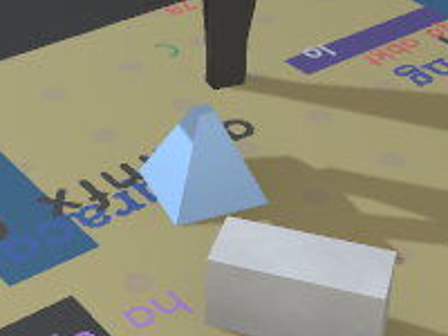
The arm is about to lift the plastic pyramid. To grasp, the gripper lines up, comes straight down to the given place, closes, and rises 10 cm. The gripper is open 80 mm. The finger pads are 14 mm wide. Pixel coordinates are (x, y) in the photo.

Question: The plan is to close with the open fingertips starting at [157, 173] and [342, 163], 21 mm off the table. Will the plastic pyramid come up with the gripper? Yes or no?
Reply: No
